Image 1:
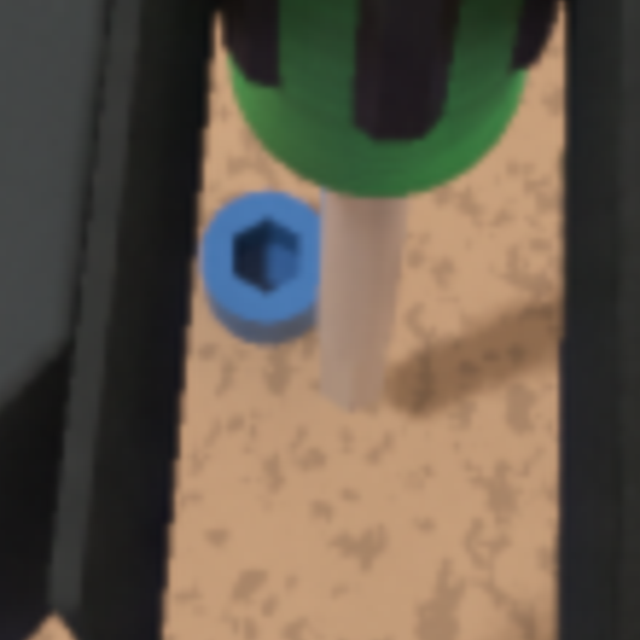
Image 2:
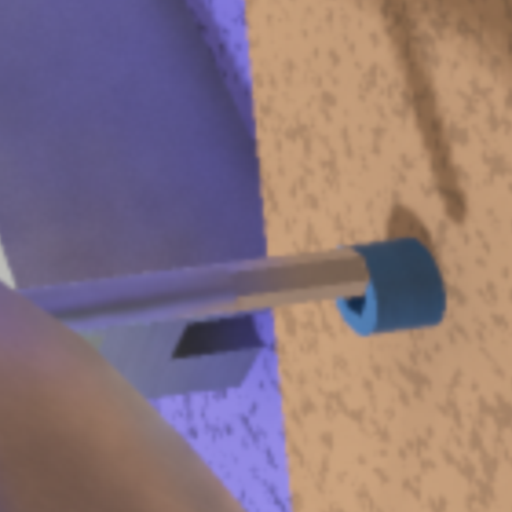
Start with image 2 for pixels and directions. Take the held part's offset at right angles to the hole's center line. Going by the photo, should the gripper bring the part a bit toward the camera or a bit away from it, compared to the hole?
A bit away from the camera, 8.4 mm.
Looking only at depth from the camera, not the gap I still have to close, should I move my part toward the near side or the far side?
Toward the far side.
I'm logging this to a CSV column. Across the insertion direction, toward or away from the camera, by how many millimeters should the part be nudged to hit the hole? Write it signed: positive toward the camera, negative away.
-8.4
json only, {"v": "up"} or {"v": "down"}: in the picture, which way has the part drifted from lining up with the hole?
{"v": "up"}
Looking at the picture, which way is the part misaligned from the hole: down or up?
Up
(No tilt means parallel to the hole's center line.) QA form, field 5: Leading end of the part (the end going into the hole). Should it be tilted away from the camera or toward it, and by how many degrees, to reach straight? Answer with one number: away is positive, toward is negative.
1.7°
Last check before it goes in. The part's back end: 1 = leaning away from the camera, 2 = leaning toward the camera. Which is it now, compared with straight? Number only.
1
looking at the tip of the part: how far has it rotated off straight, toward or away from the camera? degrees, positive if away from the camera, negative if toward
-1.7°
